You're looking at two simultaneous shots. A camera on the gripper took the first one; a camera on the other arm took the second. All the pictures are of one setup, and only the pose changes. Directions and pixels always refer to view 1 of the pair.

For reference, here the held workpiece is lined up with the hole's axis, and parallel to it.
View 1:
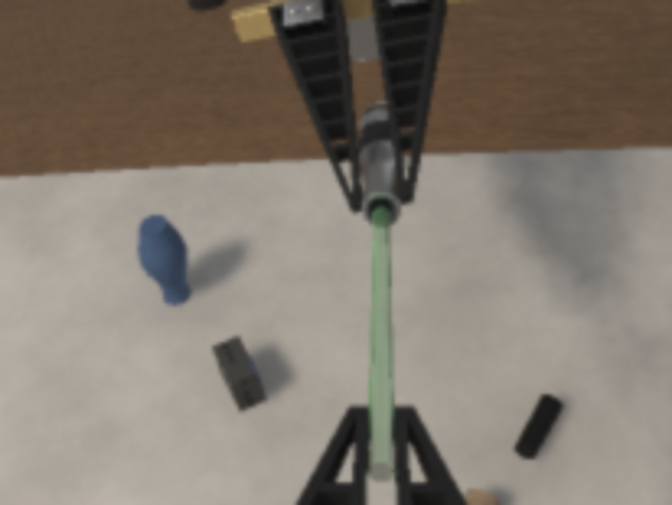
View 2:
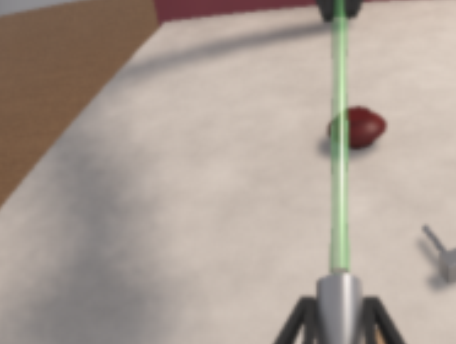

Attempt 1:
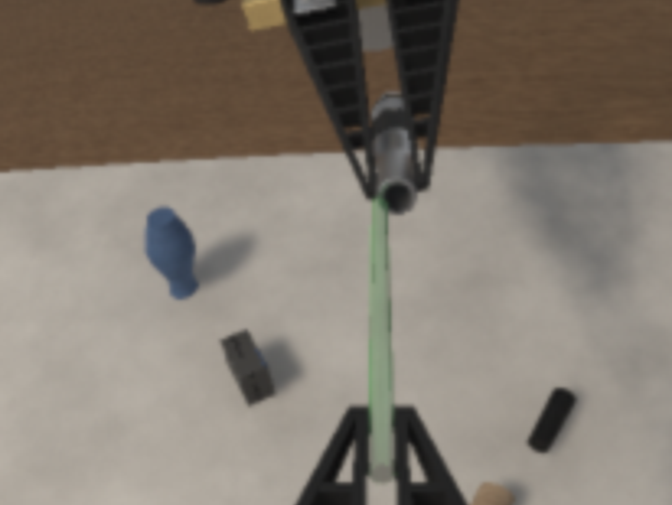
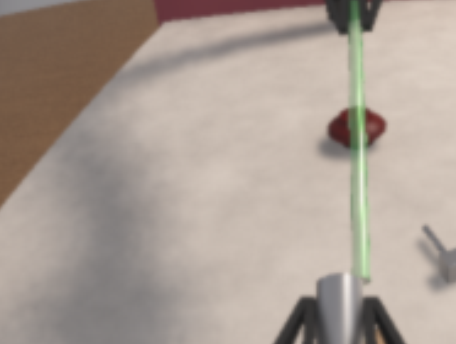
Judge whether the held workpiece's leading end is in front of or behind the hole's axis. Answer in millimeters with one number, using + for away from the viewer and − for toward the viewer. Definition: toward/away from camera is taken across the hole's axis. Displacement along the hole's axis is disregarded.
+2.2
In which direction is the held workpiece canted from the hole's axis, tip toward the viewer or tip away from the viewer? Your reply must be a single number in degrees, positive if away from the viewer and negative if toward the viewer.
-2
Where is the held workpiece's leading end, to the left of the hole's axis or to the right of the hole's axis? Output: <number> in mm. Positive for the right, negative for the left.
-6.0
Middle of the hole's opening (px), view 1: [397, 197]
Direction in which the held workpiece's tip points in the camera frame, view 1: [0.00, -0.41, 0.91]
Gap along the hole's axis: 1.3 mm
